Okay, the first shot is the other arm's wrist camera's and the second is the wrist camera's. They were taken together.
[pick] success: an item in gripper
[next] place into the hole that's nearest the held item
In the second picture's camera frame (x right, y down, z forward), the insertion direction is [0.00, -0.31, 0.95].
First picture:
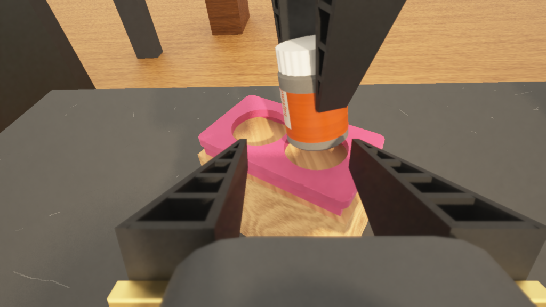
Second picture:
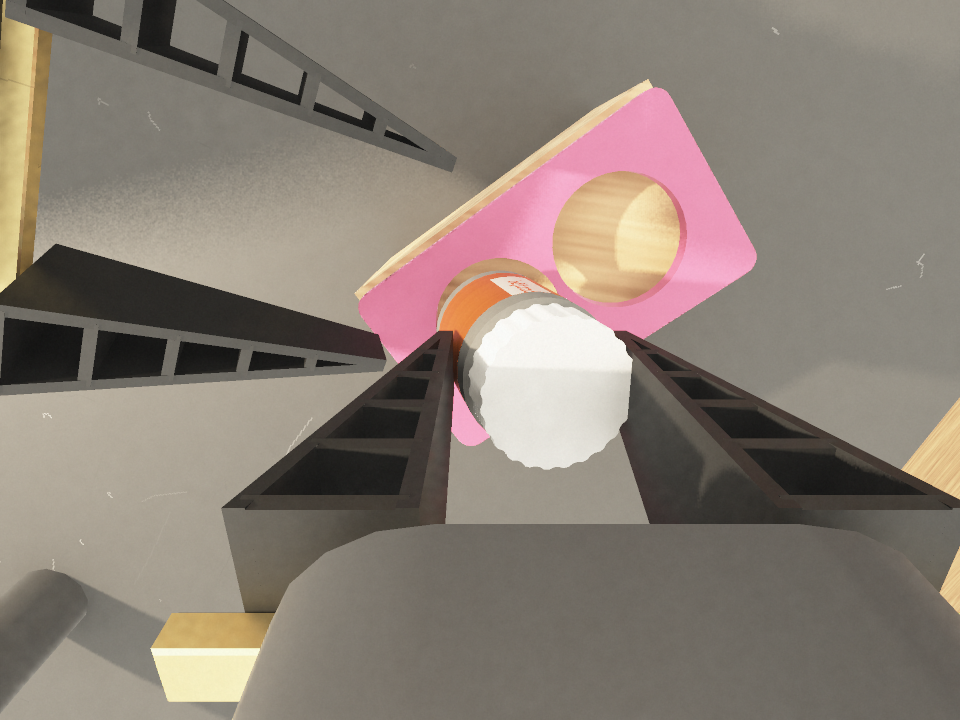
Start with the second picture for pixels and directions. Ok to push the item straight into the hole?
Not yet. Tilt the item's rear end 13 degrees left, pivoting on its leading end. Move the item 1.7 mm right. Then slide it straight in.
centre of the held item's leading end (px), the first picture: [317, 136]
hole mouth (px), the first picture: [315, 146]
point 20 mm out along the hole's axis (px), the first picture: [316, 122]
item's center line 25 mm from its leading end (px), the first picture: [314, 99]
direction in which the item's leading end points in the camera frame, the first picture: [0.16, 0.84, 0.52]
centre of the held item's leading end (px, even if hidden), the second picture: [495, 330]
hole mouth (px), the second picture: [500, 322]
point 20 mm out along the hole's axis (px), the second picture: [502, 339]
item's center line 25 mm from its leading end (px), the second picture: [518, 353]
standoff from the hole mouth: 9.7 mm
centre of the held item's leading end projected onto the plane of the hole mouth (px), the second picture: [494, 322]
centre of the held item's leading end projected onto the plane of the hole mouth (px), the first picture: [317, 148]
